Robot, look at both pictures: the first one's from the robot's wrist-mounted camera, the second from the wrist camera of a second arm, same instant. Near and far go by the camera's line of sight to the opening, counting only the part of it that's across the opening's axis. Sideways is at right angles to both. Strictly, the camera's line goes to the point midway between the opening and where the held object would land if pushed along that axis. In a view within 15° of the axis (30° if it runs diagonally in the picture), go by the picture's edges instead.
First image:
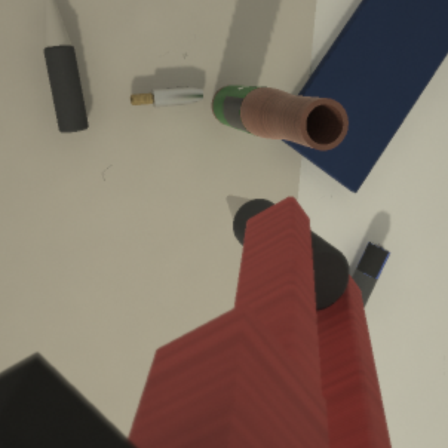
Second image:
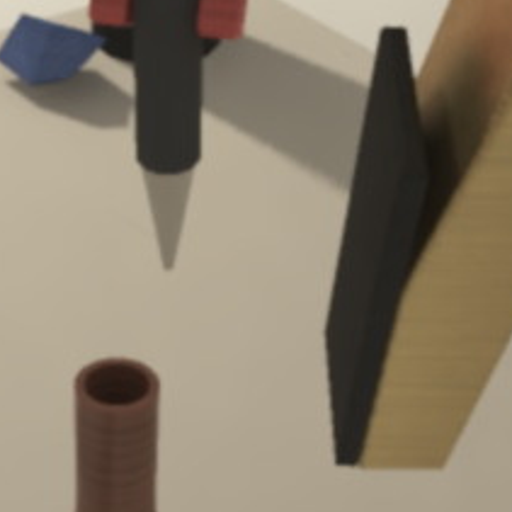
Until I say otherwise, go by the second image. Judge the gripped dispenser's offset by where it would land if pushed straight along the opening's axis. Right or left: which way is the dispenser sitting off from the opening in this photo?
right
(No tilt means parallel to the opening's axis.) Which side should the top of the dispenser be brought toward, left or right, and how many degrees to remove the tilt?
Right, 2°
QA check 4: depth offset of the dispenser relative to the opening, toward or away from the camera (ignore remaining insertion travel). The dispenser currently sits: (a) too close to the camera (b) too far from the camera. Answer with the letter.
b
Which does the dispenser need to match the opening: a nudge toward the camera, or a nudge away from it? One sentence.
It needs a nudge toward the camera.
